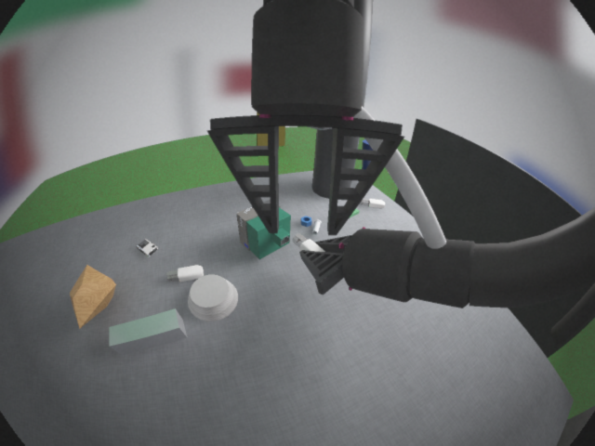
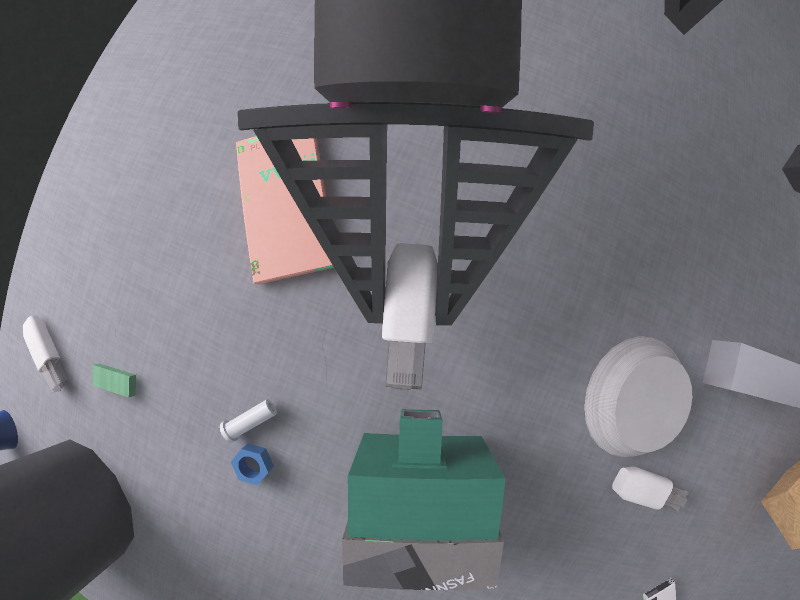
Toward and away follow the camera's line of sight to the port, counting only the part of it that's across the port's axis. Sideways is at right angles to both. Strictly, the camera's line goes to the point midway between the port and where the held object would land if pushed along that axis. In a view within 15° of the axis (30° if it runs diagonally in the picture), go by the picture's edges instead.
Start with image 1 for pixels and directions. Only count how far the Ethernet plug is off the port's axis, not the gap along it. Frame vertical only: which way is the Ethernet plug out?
Toward the top

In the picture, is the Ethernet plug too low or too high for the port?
It's too high in the picture.

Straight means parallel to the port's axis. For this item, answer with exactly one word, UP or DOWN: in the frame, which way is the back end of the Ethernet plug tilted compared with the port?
DOWN

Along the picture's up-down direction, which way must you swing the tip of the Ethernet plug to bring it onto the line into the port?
Downward

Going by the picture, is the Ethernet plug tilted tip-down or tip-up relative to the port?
tip-up
